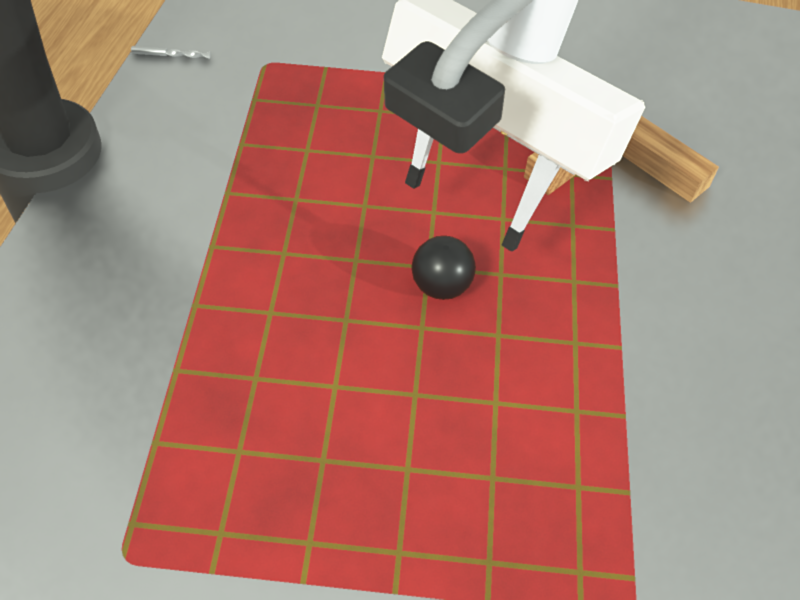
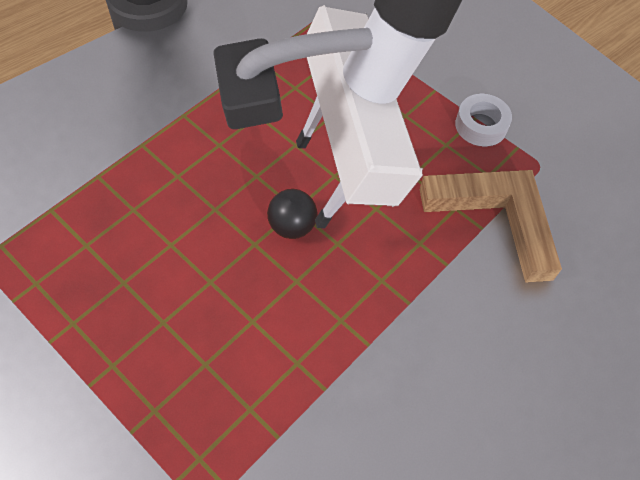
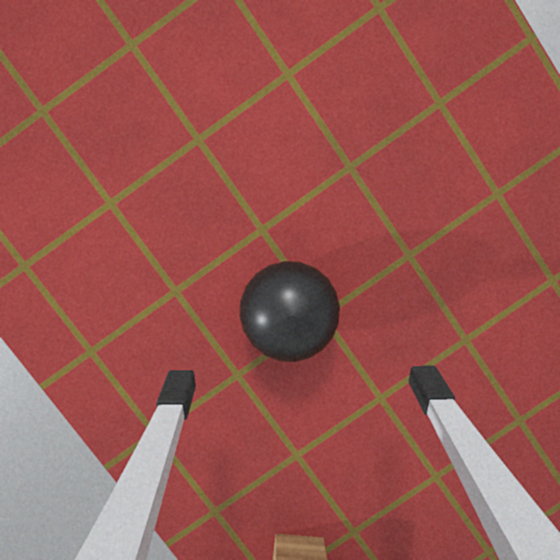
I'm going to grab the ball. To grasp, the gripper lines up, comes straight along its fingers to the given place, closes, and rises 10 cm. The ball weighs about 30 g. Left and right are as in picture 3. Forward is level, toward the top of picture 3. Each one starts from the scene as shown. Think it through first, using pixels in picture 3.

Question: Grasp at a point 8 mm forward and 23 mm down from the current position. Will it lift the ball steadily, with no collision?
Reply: Open fingertips: (206, 339) and (389, 336)
Their height above the table: 41 mm
Way in: clear.
The fingers overlap it by 3 mm from their tips.
They meet a corner or a slope.
That's too steep for friction to hold.
Answer: No.

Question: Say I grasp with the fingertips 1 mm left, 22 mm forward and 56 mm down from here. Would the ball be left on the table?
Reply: Open fingertips: (215, 296) and (366, 294)
Their height above the table: 7 mm
Way in: clear.
The fingers overlap it by 39 mm from their tips.
Width at the pads: 44 mm
Once gripped, the pads press on it about 5° from head-on.
Weight: about 30 g
Center of mass: (289, 310)
The pads can hold that.
Answer: No

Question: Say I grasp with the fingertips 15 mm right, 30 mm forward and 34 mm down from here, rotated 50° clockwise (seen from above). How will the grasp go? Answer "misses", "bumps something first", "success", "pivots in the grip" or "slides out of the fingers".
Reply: Open fingertips: (275, 216) and (385, 346)
Their height above the table: 30 mm
Way in: clear.
The fingers overlap it by 10 mm from their tips.
They meet a corner or a slope.
That's too steep for friction to hold.
Answer: slides out of the fingers

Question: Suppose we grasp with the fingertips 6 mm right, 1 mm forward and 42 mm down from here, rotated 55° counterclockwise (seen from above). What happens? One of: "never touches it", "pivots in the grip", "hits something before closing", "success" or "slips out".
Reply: Open fingertips: (263, 408) and (356, 276)
Their height above the table: 21 mm
Way in: clear.
The fingers overlap it by 14 mm from their tips.
They meet a corner or a slope.
That's too steep for friction to hold.
Answer: slips out

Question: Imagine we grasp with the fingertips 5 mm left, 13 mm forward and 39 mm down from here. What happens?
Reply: Open fingertips: (202, 319) and (368, 316)
Their height above the table: 25 mm
Way in: clear.
The fingers overlap it by 20 mm from their tips.
Width at the pads: 44 mm
Once gripped, the pads press on it about 10° from head-on.
Weight: about 30 g
Center of mass: (289, 310)
The pads can hold that.
Answer: It's held firmly, and lifts cleanly.
